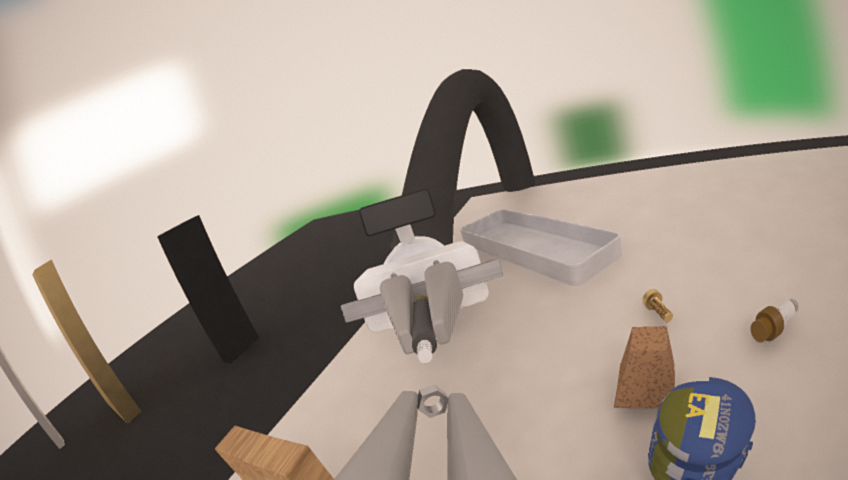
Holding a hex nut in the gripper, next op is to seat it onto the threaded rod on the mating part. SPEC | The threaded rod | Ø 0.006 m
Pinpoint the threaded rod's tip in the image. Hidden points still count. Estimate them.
[425, 356]

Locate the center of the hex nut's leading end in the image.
[430, 397]

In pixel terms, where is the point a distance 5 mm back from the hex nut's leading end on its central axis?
[433, 404]

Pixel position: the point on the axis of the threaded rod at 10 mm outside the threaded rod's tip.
[425, 366]

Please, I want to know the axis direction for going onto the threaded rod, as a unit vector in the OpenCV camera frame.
[0.00, -0.07, 1.00]

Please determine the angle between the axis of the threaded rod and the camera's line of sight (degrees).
21

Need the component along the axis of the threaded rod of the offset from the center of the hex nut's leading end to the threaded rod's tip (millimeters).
21.8

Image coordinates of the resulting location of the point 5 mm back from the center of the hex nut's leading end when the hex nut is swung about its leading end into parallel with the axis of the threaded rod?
[431, 404]

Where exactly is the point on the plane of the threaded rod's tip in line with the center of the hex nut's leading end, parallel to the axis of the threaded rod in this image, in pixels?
[428, 373]

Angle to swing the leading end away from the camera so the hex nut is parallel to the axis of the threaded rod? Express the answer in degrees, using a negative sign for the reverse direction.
2

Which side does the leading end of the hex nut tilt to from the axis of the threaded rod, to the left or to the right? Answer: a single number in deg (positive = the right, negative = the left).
-11

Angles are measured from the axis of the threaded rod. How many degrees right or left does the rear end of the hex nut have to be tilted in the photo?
11° left.

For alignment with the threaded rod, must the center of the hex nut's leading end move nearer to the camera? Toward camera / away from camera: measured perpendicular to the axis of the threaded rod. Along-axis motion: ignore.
yes

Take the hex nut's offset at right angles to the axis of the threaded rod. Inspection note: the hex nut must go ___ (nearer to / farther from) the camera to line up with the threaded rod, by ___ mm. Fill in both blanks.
Nearer to, 7.3 mm

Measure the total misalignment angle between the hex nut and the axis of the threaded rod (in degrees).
11
